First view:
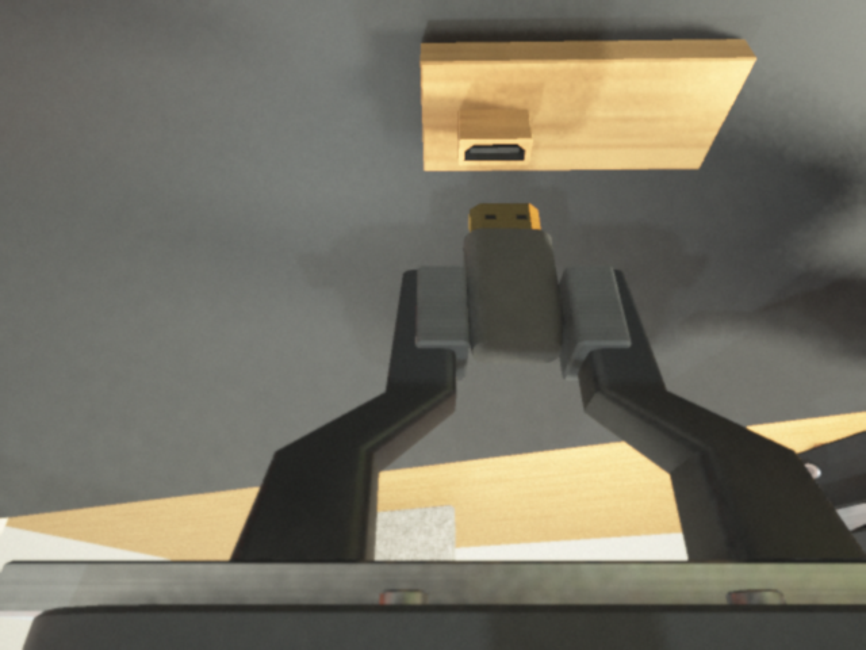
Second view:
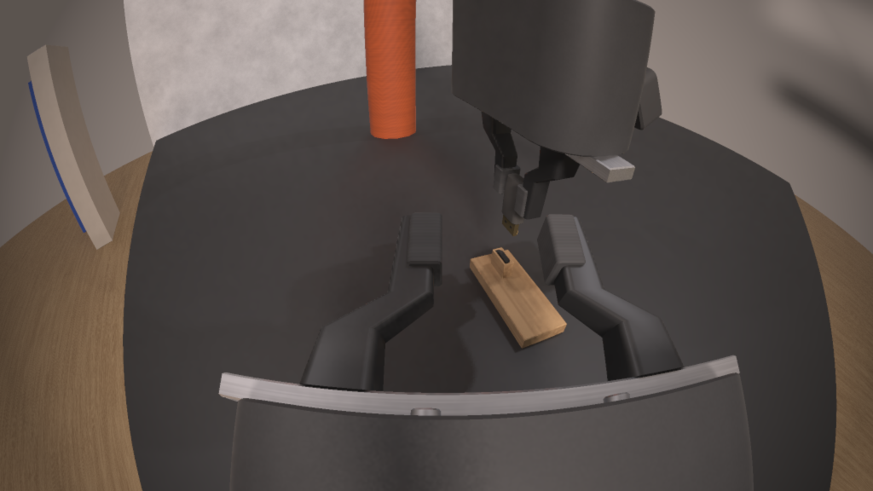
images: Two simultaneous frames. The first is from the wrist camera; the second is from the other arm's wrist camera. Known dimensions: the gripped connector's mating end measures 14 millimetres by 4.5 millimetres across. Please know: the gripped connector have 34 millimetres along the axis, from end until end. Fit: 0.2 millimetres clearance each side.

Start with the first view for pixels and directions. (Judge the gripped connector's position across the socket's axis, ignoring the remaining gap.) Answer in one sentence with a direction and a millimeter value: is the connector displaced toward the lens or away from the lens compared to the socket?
It is displaced 1.8 mm toward the lens.
